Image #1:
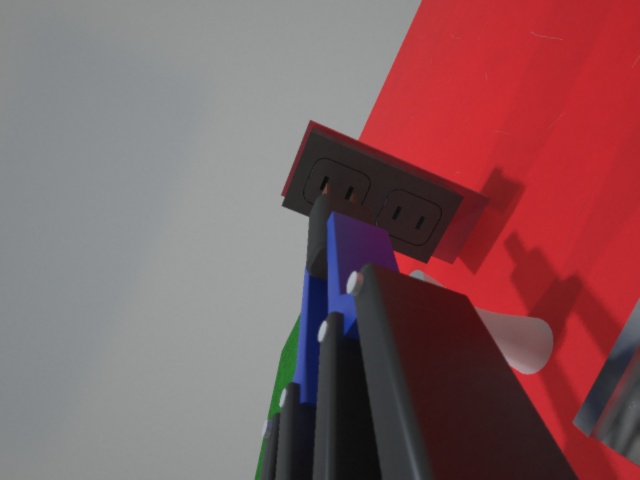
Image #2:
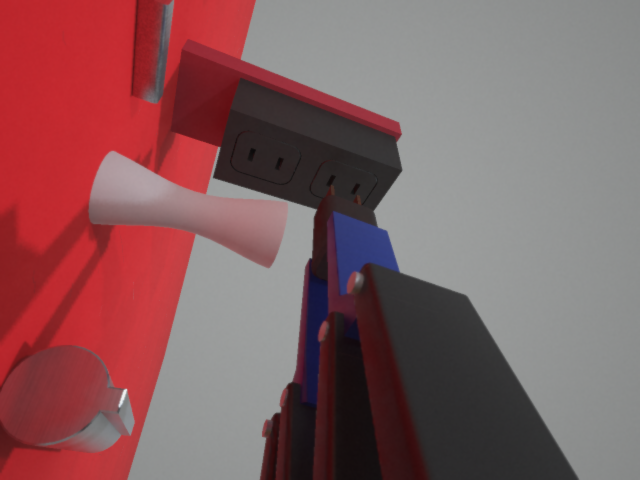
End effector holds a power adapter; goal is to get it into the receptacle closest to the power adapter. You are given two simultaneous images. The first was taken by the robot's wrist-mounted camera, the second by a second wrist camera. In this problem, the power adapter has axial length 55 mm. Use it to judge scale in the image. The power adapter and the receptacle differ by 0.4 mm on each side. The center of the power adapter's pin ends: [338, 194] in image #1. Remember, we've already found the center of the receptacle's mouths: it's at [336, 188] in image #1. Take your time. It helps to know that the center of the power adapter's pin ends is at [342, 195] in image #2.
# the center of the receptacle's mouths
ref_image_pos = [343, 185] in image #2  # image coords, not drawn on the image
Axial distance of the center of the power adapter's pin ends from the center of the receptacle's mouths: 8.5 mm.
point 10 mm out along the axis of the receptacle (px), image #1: [337, 193]
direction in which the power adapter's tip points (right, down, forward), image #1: [0.01, -0.56, 0.83]
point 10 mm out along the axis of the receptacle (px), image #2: [343, 199]
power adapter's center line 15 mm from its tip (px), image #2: [344, 212]
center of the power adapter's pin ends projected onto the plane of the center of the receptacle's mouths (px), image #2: [342, 183]
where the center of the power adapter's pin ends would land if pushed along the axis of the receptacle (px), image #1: [337, 190]
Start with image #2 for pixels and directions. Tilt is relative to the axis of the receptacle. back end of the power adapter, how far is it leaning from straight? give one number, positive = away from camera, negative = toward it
-14°
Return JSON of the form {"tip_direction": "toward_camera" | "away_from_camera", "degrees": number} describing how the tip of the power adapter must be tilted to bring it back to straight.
{"tip_direction": "toward_camera", "degrees": 14}
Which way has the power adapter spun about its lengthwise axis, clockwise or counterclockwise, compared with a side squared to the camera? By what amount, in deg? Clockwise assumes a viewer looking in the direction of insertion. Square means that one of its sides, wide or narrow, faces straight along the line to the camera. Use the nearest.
clockwise, 29°
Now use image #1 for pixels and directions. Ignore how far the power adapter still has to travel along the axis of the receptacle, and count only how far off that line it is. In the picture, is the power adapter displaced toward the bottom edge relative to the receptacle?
Yes
